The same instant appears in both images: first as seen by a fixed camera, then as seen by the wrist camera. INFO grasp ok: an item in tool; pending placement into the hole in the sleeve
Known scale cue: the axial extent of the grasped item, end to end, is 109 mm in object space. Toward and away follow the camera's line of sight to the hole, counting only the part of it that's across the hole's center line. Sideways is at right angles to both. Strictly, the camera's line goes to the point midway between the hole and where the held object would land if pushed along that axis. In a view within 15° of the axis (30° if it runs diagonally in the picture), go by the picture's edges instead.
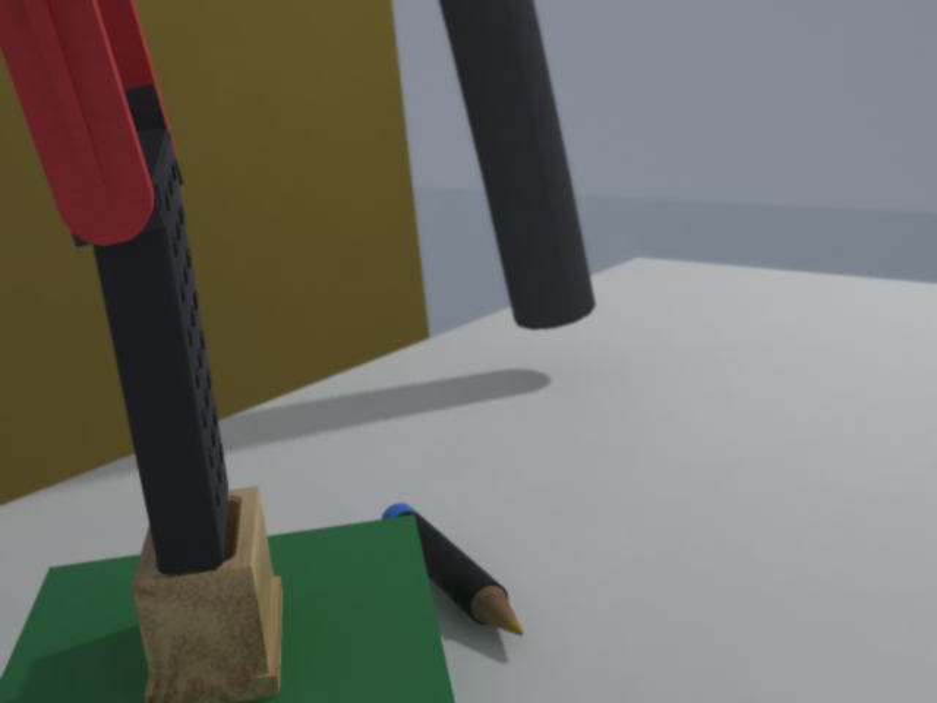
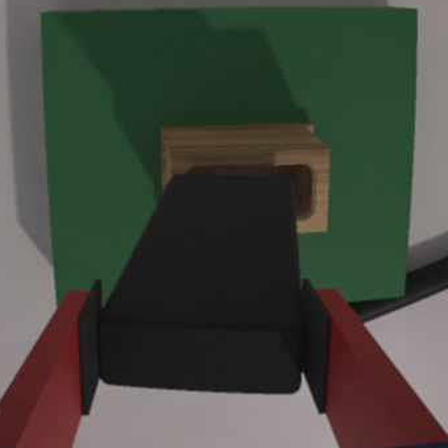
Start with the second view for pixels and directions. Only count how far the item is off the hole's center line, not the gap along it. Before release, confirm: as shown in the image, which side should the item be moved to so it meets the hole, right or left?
Right
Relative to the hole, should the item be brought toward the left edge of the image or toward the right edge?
It should be brought toward the right edge.
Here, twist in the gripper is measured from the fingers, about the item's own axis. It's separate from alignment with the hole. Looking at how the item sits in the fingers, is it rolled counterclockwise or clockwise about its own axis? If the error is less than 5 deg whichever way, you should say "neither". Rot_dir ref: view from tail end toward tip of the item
neither
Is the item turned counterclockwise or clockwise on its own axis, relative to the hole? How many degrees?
0 deg
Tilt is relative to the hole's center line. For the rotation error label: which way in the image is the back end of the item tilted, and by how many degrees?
Left, 10°
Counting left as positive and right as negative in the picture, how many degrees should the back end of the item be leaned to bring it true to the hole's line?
-10°
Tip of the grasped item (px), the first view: x=195, y=528
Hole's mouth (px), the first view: x=200, y=530
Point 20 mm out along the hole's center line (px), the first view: x=189, y=466
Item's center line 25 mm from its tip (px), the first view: x=182, y=452
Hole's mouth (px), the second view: x=250, y=193
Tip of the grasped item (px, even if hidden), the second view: x=231, y=198
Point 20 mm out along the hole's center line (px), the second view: x=260, y=210
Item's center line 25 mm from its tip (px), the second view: x=226, y=222
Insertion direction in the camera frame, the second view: [-0.07, -0.12, 0.99]
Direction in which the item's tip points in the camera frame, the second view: [0.12, -0.14, 0.98]
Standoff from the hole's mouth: 4 mm
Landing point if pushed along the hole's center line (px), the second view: x=229, y=194
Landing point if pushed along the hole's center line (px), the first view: x=198, y=541
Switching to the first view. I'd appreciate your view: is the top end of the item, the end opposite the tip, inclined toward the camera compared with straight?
Yes
